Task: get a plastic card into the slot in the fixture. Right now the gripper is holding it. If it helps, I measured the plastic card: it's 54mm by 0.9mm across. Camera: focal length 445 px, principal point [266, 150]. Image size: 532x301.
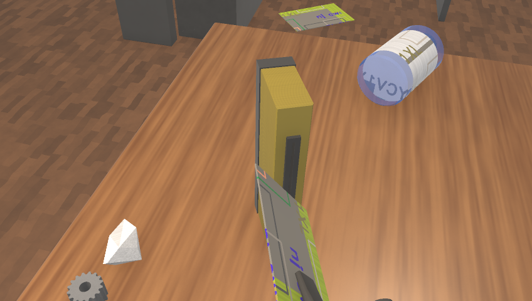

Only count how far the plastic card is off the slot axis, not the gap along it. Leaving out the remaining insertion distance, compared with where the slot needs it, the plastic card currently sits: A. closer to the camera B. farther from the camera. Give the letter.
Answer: A
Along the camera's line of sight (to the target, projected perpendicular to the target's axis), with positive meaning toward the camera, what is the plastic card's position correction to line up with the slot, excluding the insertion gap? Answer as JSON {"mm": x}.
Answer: {"mm": -4}
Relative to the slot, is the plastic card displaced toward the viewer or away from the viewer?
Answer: Toward the viewer
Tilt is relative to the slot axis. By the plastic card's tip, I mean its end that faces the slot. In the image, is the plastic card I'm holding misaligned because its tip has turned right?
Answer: Yes
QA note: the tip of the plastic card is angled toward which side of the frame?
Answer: Right
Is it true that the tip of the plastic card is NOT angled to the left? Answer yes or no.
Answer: yes
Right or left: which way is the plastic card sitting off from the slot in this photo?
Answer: left
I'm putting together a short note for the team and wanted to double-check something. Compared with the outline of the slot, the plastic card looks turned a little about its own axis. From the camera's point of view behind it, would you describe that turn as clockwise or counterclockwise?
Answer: Counterclockwise
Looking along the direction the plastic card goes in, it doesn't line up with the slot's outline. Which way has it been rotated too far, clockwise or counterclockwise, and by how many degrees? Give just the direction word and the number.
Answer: counterclockwise 36
